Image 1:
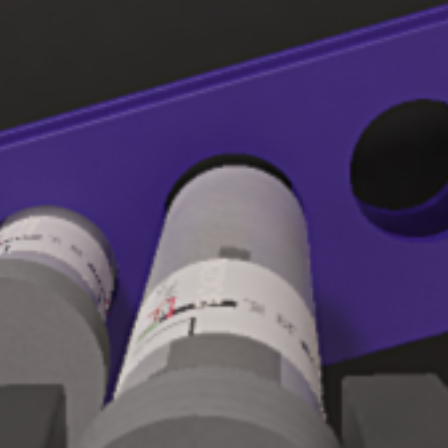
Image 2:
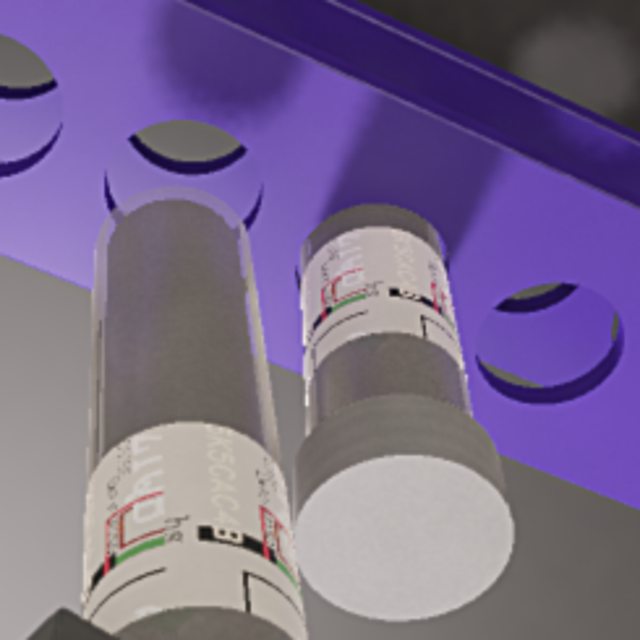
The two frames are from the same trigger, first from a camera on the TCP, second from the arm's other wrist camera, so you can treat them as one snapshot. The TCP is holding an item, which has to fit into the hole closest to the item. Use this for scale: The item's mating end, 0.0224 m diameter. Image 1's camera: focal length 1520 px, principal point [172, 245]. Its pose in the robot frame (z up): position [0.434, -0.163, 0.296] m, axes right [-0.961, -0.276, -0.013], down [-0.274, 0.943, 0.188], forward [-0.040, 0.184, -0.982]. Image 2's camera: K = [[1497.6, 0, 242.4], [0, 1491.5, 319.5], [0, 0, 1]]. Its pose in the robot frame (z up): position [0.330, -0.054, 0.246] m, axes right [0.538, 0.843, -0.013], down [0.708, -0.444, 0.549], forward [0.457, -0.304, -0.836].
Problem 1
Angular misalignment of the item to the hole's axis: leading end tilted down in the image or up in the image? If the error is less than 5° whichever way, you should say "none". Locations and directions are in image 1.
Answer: none

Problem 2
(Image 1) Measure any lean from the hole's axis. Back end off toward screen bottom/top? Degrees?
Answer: Toward screen bottom, 4°

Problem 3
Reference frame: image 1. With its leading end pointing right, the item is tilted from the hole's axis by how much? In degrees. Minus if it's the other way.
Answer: 3

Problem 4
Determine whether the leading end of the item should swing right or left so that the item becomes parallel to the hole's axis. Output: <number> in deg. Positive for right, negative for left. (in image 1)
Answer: -3
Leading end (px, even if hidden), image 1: [235, 234]
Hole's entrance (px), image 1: [233, 224]
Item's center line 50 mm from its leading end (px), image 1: [226, 331]
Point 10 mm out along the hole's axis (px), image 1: [234, 235]
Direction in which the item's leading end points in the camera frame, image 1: [0.06, -0.25, 0.97]
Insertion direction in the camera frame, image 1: [0.01, -0.19, 0.98]
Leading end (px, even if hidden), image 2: [172, 251]
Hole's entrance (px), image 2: [183, 191]
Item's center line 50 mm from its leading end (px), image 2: [184, 465]
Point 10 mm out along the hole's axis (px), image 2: [180, 223]
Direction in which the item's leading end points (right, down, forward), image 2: [-0.07, -0.54, 0.84]
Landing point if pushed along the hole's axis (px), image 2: [178, 196]
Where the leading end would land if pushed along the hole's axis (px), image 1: [232, 217]

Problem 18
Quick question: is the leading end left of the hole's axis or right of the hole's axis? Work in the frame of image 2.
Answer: Left

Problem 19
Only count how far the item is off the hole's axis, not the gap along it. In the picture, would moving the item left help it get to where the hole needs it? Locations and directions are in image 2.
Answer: No
